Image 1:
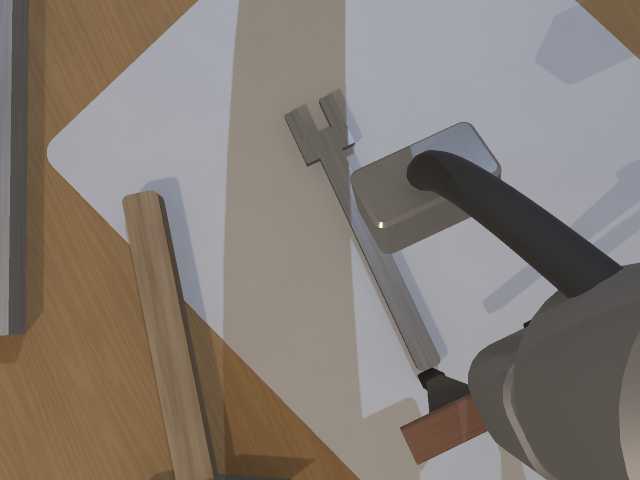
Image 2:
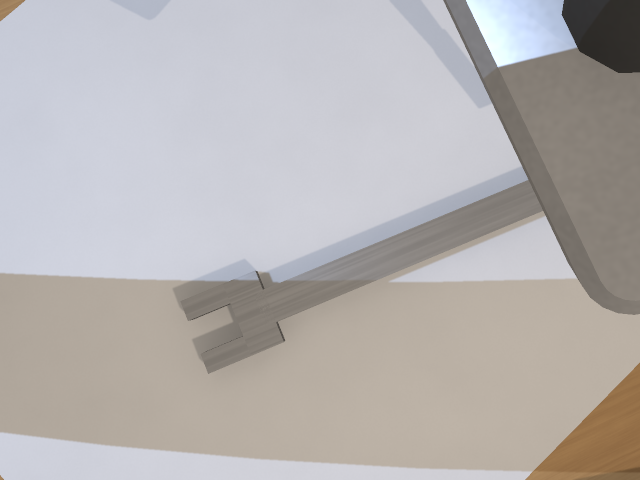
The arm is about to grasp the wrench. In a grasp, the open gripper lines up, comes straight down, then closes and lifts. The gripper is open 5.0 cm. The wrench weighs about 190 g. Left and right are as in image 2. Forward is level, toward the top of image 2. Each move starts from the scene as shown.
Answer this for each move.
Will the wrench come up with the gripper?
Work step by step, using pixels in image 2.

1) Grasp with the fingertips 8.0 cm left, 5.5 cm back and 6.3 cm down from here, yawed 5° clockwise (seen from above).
Open fingertips: (343, 213) and (381, 325)
Their height above the table: 0.4 cm
Way in: clear.
The fingers overlap it by 0.4 cm from their tips.
Width at the pads: 1.4 cm
Once gripped, the pads press on it head-on.
Weight: about 190 g
Center of mass: (369, 264), 0.4 cm horizontally from the middle of where it's gripped
The pads can hold that.
Answer: Yes.

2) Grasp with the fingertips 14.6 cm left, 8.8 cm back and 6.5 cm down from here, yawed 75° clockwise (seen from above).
Open fingertips: (155, 385) and (250, 309)
Their height above the table: 0.2 cm
Way in: a finger hits the wrench at (255, 315).
Answer: No.

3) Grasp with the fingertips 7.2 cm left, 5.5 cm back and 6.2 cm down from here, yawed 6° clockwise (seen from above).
Open fingertips: (361, 213) and (397, 326)
Their height above the table: 0.5 cm
Way in: clear.
The fingers overlap it by 0.3 cm from their tips.
Width at the pads: 1.4 cm
Once gripped, the pads press on it about 5° from head-on.
Weight: about 190 g
Center of mass: (369, 264), 0.3 cm horizontally from the middle of where it's gripped
The pads can hold that.
Answer: Yes.

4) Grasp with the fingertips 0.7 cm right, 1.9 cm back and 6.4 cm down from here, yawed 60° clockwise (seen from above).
Open fingertips: (528, 231) and (593, 140)
Their height above the table: 0.4 cm
Way in: clear.
The fingers overlap it by 0.5 cm from their tips.
They meet a corner or a slope.
That's too steep for friction to hold.
Answer: No.

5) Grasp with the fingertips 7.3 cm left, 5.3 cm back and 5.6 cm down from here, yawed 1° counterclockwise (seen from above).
Open fingertips: (354, 208) and (405, 319)
Their height above the table: 1.1 cm
Way in: clear.
Between the pads: nothing. They close 0.3 cm short of it.
Answer: No.

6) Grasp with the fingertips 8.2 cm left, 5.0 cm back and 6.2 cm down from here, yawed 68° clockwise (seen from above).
Open fingertips: (314, 300) and (396, 216)
Their height above the table: 0.5 cm
Way in: a finger hits the wrench at (305, 296).
Answer: No.

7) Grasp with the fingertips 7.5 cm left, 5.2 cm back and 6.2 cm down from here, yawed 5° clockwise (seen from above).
Open fingertips: (354, 206) and (392, 319)
Their height above the table: 0.5 cm
Way in: clear.
The fingers overlap it by 0.3 cm from their tips.
Width at the pads: 1.4 cm
Once gripped, the pads press on it head-on.
Weight: about 190 g
Center of mass: (369, 264), 0.2 cm horizontally from the middle of where it's gripped
The pads can hold that.
Answer: Yes.

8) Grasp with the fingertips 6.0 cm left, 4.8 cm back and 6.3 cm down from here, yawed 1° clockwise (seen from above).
Open fingertips: (385, 198) and (432, 307)
Their height above the table: 0.5 cm
Way in: clear.
The fingers overlap it by 0.4 cm from their tips.
Width at the pads: 1.4 cm
Once gripped, the pads press on it head-on.
Weight: about 190 g
Center of mass: (369, 264), 1.7 cm horizontally from the middle of where it's gripped
The pads can hold that.
Answer: Yes.
